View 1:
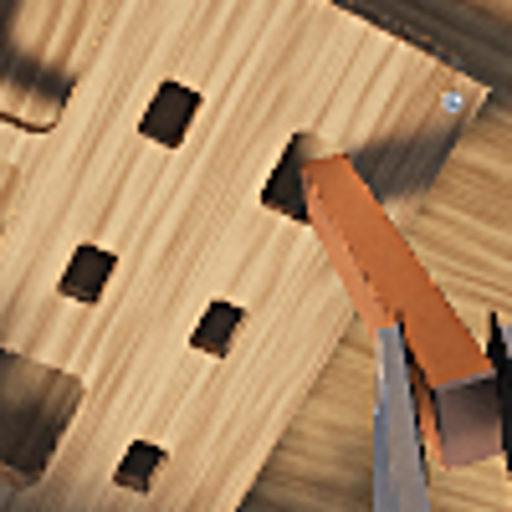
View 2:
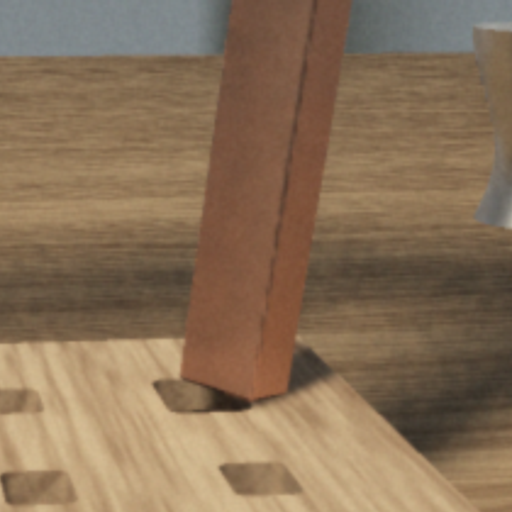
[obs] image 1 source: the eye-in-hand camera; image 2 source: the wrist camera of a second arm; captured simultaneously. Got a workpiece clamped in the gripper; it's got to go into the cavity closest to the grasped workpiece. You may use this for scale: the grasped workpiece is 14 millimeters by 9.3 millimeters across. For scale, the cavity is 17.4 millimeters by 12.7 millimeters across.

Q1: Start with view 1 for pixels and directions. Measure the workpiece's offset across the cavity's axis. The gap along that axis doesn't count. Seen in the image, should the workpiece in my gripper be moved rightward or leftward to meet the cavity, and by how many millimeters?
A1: Leftward, 3.4 mm
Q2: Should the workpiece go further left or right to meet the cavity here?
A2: left
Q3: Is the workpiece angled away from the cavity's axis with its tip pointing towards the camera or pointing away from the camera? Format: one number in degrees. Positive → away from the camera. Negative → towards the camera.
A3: -4
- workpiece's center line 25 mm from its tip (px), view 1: x=360, y=243
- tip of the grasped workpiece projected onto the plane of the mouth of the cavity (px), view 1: x=326, y=187
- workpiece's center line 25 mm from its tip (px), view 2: x=258, y=218
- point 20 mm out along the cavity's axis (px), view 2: x=206, y=260
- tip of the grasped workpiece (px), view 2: x=232, y=387
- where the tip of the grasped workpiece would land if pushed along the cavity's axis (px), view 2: x=231, y=393
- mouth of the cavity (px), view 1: x=304, y=177
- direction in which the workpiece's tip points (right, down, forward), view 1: [-0.26, -0.39, 0.88]
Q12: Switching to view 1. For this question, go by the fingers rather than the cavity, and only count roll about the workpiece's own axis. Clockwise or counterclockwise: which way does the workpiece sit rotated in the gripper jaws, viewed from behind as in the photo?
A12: Counterclockwise
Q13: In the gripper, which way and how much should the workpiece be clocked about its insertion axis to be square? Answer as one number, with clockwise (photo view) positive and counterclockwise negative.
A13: 10°
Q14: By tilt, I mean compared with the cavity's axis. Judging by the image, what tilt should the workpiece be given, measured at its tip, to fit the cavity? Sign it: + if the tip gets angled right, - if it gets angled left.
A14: 5°
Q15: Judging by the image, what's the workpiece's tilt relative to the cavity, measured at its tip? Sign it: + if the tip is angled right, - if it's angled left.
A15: -5°
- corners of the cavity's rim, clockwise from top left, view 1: x=297, y=125, x=354, y=153, x=311, y=228, x=254, y=201
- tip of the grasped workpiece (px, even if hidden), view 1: x=326, y=188
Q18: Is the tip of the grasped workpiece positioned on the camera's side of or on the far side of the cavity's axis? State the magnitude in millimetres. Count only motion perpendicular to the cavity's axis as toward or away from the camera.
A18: 3.3 mm to the far side
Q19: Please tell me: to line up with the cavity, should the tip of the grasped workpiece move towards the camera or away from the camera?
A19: towards
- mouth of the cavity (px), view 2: x=201, y=394
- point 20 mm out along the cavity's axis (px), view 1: x=317, y=217
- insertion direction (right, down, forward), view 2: [-0.01, 0.91, 0.41]
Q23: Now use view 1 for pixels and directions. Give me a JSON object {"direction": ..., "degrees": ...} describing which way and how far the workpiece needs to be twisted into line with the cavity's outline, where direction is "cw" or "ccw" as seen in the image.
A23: {"direction": "cw", "degrees": 40}
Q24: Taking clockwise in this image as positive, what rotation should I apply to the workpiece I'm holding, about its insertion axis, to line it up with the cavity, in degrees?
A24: +40°
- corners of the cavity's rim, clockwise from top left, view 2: x=148, y=379, x=229, y=377, x=256, y=411, x=169, y=414
